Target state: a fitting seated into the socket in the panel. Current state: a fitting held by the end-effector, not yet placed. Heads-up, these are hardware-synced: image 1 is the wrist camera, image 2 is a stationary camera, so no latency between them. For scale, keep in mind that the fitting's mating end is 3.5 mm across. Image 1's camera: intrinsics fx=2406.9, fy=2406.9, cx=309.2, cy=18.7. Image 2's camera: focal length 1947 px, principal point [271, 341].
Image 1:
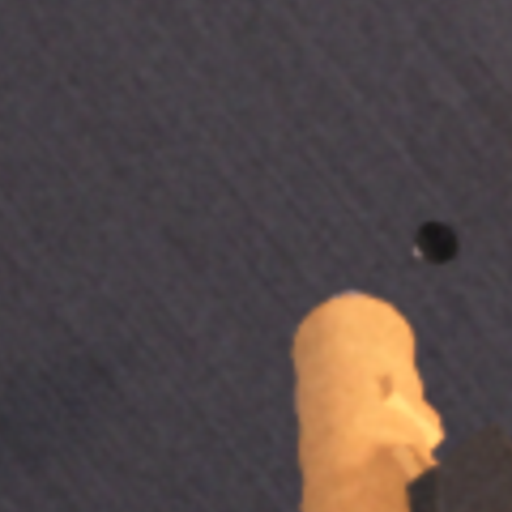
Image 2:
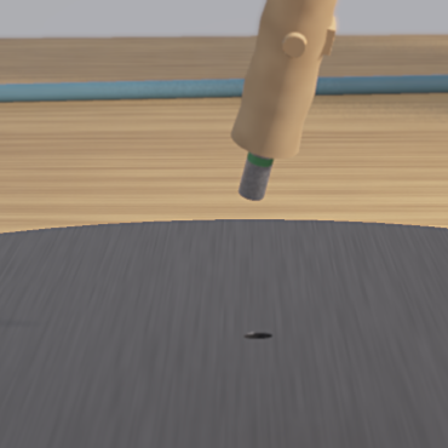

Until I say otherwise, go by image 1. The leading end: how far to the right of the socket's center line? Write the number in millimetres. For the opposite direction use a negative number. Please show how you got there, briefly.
Leading end at [349, 310], socket at [435, 243]
Gap along the axis ≈ 18.7 mm
Pushed straight in, it lands at [423, 238]
Its miss has a component of 12.6 px left
Scale that way ≈ 11.35 px/mm
Offset = 12.6 / 11.35 = 1.1 mm
Answer: -1.1
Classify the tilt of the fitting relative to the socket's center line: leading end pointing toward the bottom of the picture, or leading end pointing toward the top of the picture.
Up
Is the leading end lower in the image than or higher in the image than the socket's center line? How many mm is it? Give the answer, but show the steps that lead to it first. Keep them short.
Leading end at [349, 310], socket at [435, 243]
Gap along the axis ≈ 18.7 mm
Pushed straight in, it lands at [423, 238]
Its miss has a component of 3.5 px toward the top of the picture
Scale that way ≈ 11.25 px/mm
Offset = 3.5 / 11.25 = 0.3 mm
Answer: Higher, 0.3 mm
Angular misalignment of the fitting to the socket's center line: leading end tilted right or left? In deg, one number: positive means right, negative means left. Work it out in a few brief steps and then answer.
Leading end at [349, 310]
30 mm back along its center line: [369, 492]
If it were straight, that would be at [197, 459]
The difference has a component of 162.2 px right
At about 14.33 px/mm, that's 162.2 / 14.33 = 11.3 mm
Its back end leans asin(11.3 / 30) = 22° that way, so its leading end points left
Answer: -22
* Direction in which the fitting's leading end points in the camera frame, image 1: [-0.03, -0.28, 0.96]
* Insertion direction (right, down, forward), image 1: [0.35, -0.22, 0.91]
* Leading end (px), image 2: [250, 194]
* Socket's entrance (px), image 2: [257, 335]
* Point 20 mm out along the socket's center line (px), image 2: [255, 186]
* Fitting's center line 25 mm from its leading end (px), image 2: [297, 19]
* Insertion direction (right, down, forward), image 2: [0.02, 0.97, 0.24]
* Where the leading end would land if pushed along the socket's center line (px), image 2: [253, 334]
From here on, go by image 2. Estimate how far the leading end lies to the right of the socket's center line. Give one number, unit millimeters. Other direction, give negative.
-0.6
